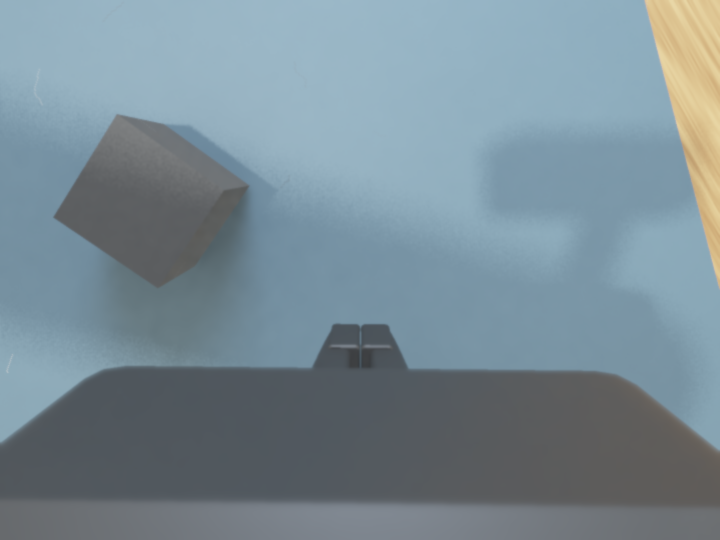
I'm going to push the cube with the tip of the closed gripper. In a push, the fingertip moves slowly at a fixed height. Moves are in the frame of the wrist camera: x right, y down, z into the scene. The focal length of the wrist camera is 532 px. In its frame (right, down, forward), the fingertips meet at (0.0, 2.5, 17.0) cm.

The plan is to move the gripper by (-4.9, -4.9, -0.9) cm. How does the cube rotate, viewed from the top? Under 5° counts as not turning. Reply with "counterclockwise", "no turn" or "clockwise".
counterclockwise

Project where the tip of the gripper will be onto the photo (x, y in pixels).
(198, 192)

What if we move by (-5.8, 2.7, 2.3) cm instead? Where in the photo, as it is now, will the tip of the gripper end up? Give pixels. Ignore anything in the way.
(201, 413)

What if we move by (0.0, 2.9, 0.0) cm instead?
(360, 439)
